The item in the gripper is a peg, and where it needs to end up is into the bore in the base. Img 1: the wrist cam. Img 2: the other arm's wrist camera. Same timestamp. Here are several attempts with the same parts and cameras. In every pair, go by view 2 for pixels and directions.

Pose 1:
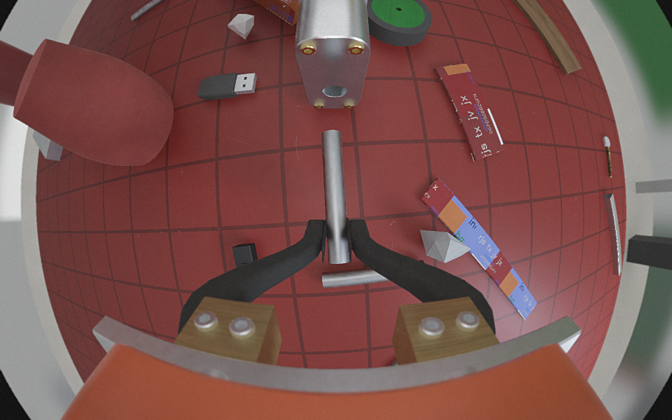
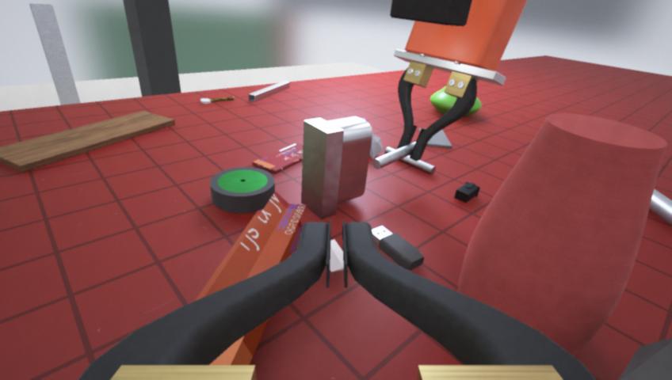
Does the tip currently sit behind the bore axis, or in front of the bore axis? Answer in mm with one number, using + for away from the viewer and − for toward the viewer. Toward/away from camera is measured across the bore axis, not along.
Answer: -1
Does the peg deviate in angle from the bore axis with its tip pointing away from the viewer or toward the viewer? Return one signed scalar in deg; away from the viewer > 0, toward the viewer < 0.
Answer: 0

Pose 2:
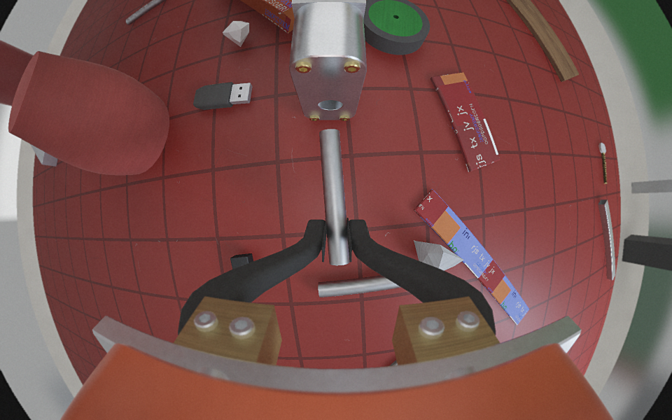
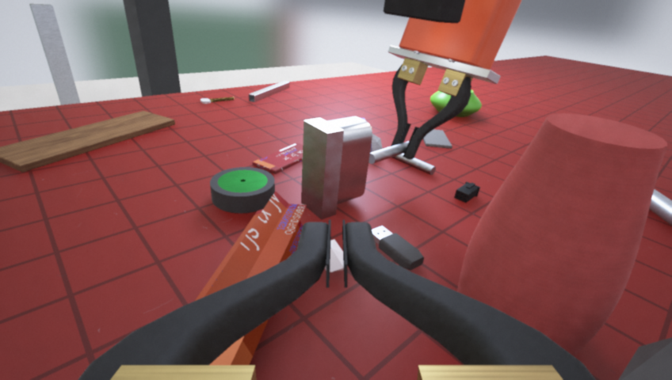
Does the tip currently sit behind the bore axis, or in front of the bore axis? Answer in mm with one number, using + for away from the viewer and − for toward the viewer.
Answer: -3
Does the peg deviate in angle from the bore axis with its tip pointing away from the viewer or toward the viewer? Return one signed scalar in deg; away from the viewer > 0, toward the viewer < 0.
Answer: -4

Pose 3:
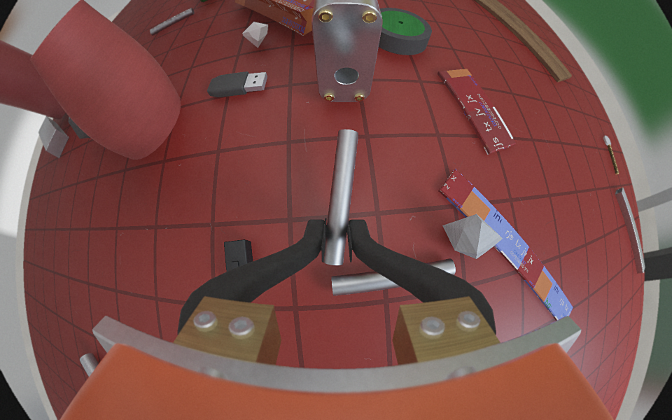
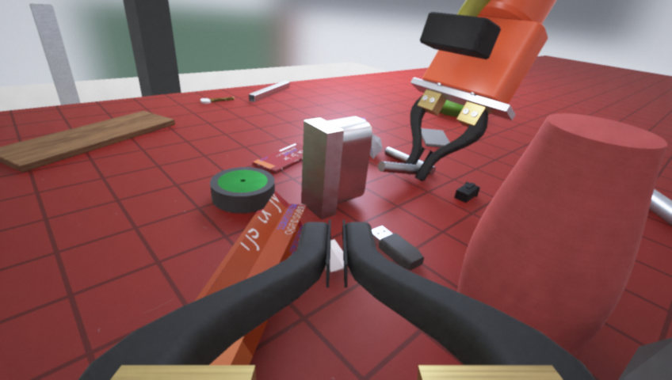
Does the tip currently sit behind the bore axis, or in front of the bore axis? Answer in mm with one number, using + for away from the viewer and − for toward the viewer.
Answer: +3
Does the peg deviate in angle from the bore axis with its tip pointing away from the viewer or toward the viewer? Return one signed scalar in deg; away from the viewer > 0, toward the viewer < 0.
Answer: -2

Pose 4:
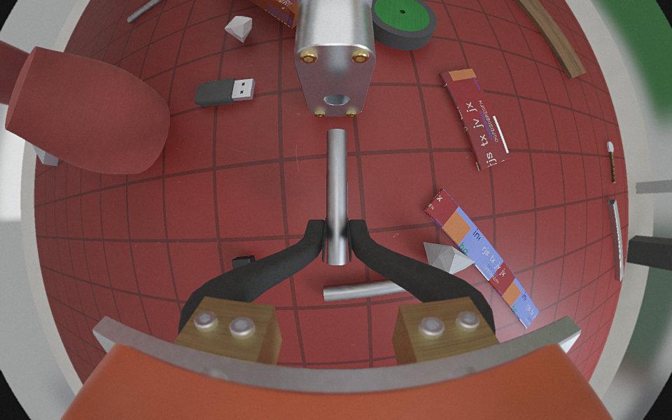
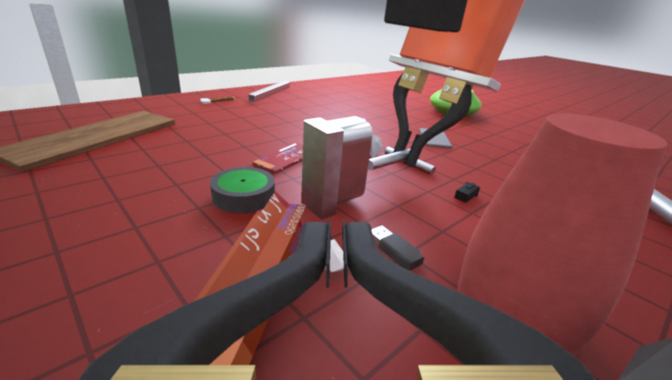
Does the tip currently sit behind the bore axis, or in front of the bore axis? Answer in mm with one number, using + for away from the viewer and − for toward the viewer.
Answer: 0
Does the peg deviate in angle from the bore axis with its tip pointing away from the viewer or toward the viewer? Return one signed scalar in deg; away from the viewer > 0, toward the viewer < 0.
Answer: 0

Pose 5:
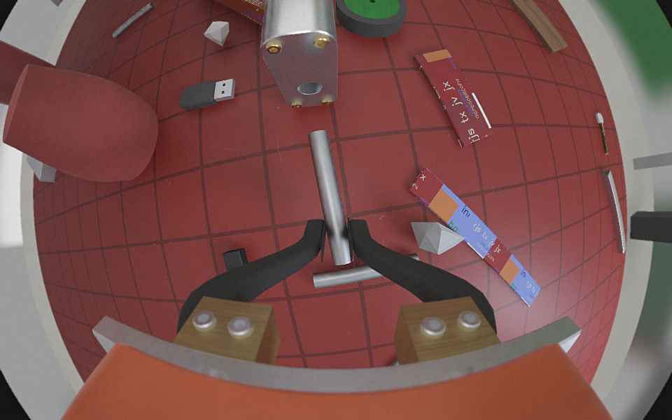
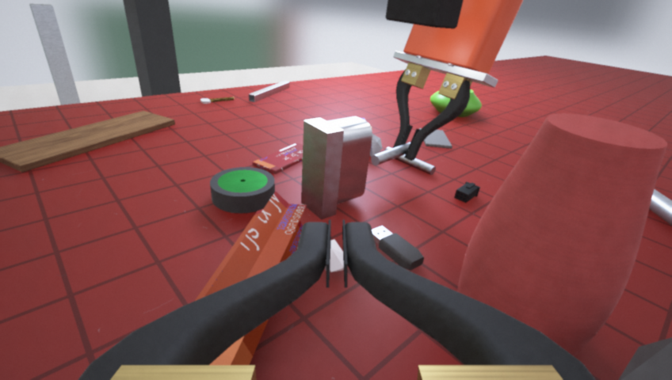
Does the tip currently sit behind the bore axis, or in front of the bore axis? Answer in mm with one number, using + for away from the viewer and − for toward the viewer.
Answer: +1
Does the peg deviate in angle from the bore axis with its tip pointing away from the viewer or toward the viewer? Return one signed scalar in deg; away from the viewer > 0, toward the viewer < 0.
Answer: -6

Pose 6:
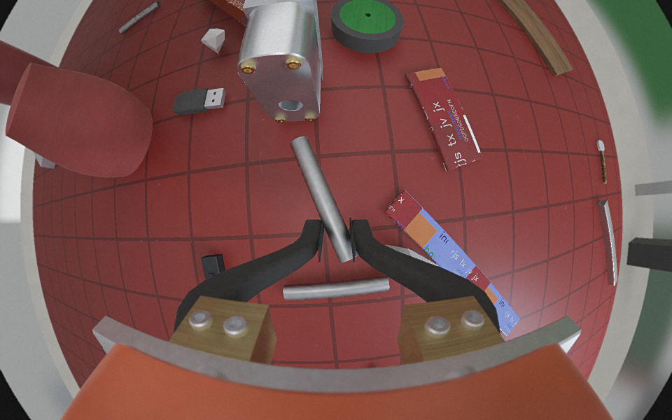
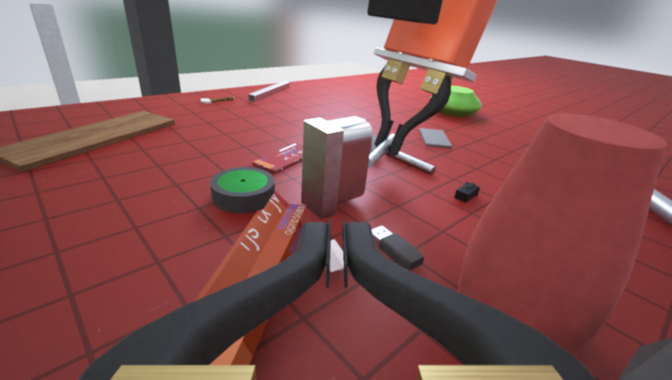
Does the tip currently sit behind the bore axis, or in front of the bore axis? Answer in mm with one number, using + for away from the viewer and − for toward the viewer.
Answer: +4
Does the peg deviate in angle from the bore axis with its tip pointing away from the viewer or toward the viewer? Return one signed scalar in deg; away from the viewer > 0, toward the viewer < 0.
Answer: -17
